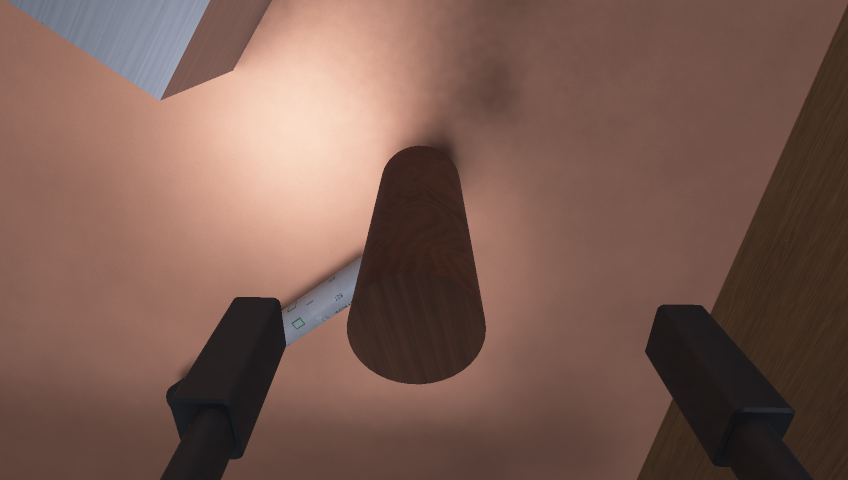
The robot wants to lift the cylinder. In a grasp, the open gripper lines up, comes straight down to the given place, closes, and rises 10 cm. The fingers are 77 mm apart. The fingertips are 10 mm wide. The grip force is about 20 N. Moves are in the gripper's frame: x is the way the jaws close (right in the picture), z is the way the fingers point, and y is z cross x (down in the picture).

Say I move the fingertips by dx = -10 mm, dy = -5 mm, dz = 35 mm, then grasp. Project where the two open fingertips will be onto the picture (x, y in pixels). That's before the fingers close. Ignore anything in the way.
(278, 228) and (563, 233)

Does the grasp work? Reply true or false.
false
